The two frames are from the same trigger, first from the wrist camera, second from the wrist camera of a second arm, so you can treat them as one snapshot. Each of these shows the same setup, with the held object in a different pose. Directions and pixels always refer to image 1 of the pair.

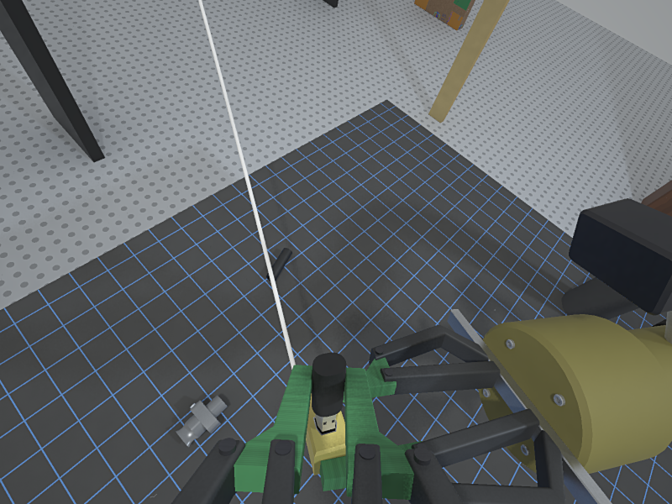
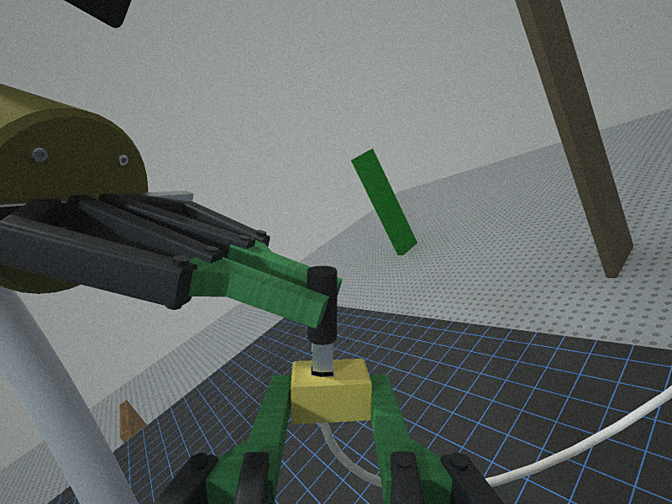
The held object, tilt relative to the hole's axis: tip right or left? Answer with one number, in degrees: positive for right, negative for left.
0
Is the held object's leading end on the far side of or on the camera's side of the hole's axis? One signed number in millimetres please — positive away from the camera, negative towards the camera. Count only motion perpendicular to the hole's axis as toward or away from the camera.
0.0
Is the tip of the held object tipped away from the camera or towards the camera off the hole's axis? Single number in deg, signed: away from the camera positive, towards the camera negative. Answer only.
0
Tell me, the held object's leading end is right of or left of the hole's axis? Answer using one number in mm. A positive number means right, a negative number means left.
0.0
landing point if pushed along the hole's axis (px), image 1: (326, 423)
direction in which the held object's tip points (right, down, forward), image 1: [-0.05, 0.85, 0.53]
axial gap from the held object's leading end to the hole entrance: 1.3 mm

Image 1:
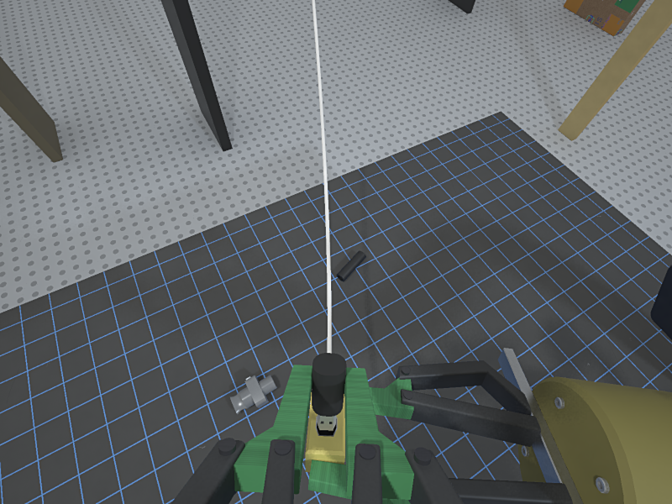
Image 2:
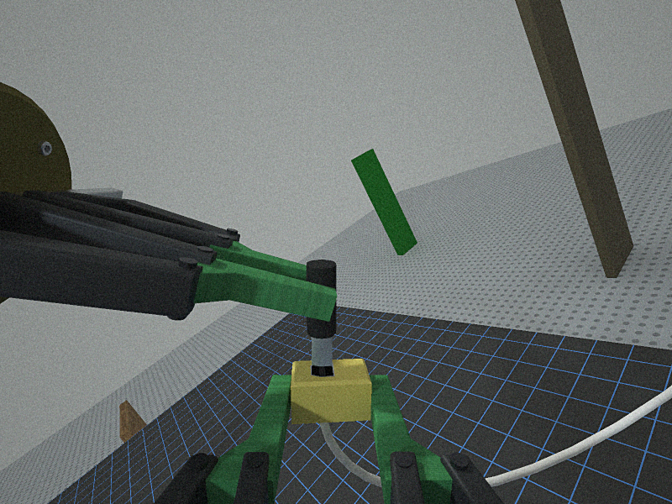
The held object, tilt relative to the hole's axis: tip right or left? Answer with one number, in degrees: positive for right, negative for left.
0
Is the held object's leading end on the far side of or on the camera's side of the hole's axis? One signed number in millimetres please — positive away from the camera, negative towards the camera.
-0.3
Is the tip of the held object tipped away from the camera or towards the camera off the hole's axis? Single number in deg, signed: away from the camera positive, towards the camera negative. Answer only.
0
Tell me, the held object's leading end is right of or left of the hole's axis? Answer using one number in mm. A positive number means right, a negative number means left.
-0.1
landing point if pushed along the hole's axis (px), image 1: (326, 427)
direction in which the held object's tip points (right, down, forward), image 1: [-0.04, 0.85, 0.53]
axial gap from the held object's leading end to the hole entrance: 3.6 mm

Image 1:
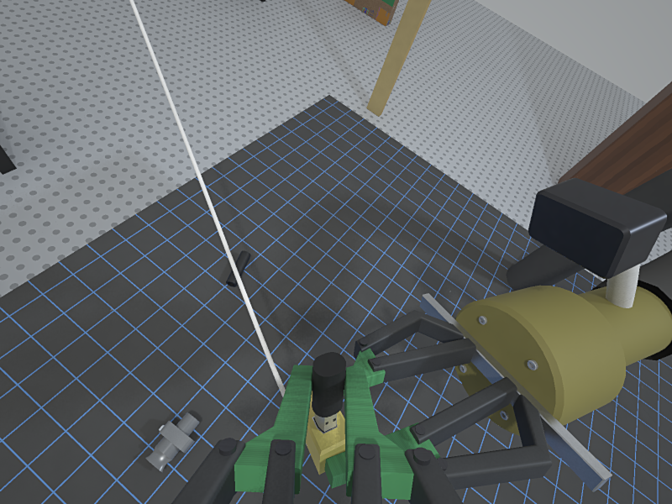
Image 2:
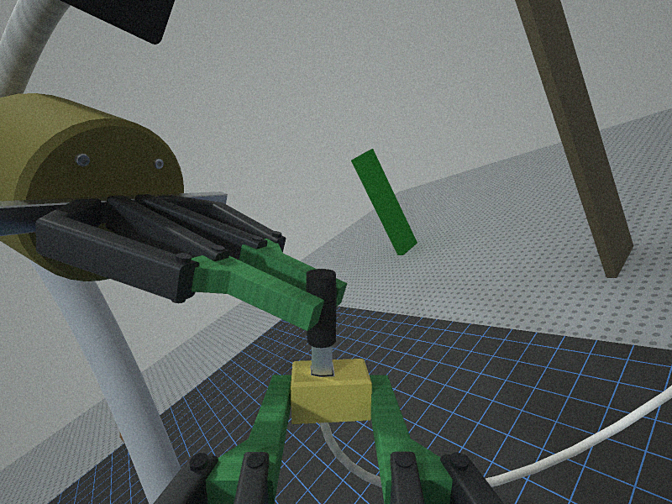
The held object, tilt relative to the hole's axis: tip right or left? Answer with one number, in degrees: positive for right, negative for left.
0
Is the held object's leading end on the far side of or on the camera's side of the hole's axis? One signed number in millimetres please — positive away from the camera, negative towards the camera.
-0.2
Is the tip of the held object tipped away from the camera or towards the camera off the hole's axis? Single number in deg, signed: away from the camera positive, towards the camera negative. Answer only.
0
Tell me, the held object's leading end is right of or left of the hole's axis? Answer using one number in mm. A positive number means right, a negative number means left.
0.2
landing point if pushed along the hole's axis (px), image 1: (326, 422)
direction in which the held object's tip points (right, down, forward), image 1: [-0.05, 0.85, 0.53]
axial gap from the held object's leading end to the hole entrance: 0.2 mm

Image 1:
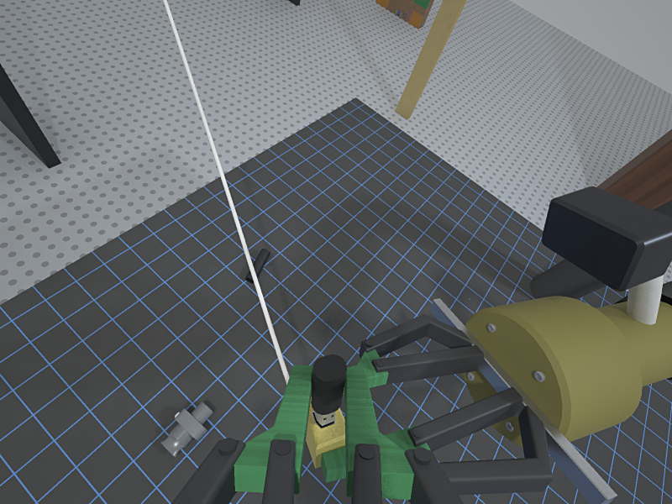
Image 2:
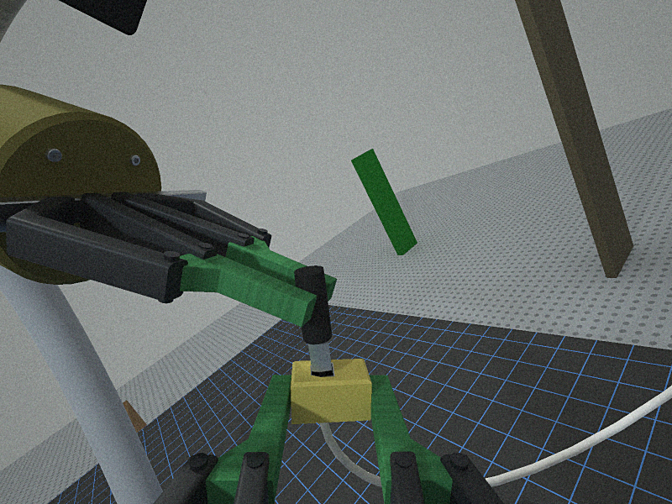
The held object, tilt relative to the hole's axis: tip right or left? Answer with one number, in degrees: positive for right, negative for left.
-2
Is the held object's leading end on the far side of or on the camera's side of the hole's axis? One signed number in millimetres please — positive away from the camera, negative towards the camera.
-0.2
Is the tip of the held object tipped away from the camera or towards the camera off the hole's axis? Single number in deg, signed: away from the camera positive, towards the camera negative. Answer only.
6
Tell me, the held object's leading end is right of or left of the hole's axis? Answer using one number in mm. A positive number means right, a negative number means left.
0.1
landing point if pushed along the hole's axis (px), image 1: (324, 417)
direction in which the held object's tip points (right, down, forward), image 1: [-0.07, 0.78, 0.62]
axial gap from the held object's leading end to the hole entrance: 1.5 mm

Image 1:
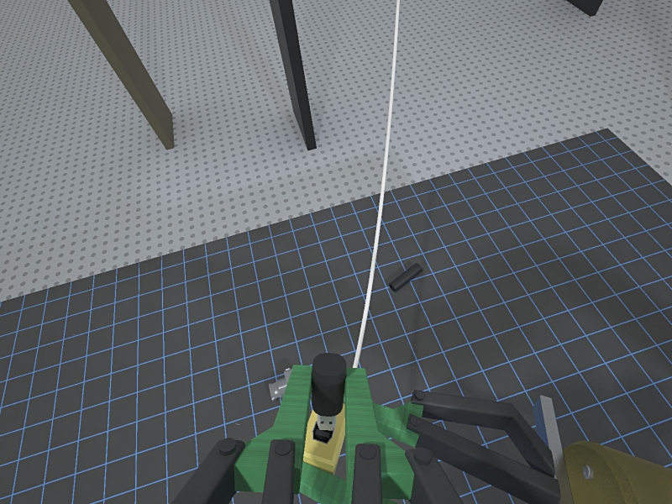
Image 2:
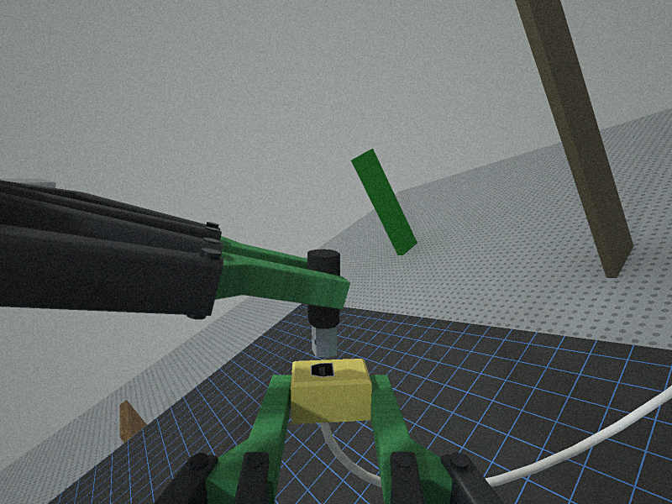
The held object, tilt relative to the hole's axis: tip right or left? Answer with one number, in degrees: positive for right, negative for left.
0
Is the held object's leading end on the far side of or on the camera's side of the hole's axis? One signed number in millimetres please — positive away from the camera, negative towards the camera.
0.1
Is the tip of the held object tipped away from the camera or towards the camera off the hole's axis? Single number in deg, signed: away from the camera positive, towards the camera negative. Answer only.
0
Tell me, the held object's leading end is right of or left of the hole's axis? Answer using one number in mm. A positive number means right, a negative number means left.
1.4
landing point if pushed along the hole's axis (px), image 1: (325, 432)
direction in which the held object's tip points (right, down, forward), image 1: [-0.04, 0.85, 0.53]
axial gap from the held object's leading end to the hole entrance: 7.8 mm

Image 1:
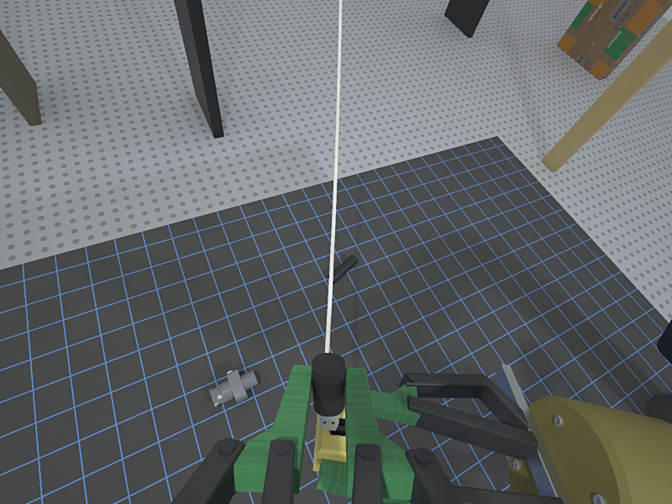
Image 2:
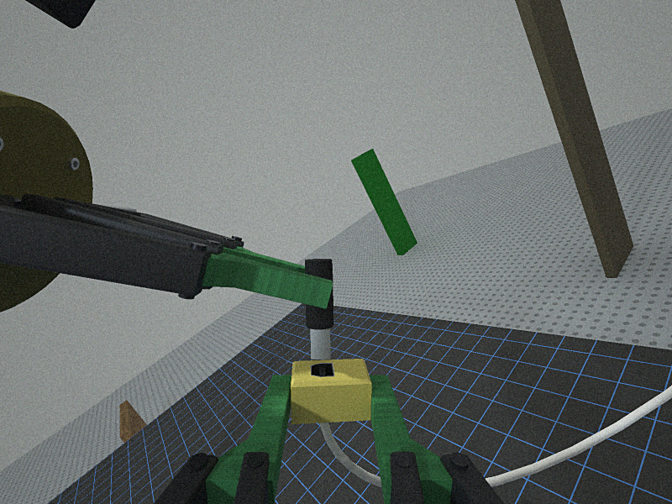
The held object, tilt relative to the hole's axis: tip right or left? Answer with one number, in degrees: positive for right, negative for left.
10
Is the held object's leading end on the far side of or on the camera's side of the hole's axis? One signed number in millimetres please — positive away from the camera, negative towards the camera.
-1.5
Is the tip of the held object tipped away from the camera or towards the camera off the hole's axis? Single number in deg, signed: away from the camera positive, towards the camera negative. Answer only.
3
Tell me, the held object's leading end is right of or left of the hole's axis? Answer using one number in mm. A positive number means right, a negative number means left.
-4.2
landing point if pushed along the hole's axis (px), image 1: (328, 426)
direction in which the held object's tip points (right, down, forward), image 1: [0.00, 0.85, 0.53]
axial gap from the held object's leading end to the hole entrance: 3.1 mm
